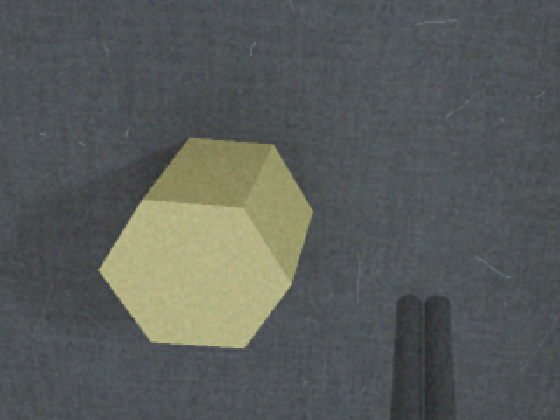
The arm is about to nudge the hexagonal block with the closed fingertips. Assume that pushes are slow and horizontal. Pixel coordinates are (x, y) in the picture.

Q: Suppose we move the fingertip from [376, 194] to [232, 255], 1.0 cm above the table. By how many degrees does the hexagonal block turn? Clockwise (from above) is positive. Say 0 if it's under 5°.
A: 37
